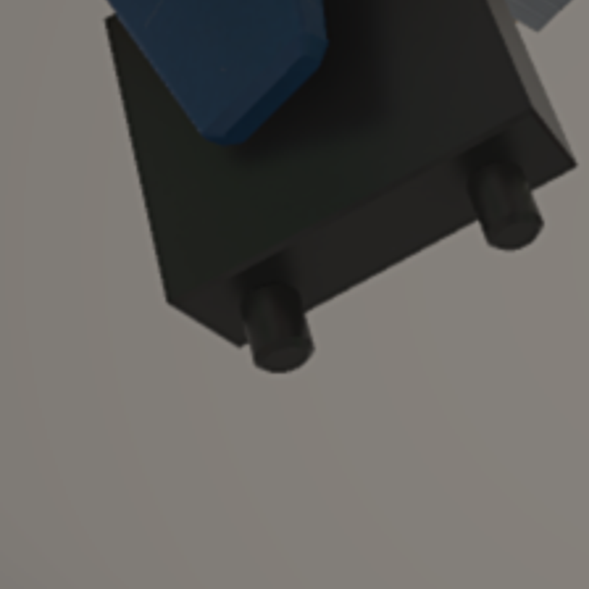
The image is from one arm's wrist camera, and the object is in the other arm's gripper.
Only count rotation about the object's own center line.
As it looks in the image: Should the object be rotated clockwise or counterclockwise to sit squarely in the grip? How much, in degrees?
Counterclockwise, 20°
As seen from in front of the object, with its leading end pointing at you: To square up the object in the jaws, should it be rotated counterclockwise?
Yes
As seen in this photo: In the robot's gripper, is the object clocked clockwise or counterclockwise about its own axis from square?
Clockwise
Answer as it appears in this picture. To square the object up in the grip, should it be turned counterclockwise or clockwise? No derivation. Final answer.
Counterclockwise
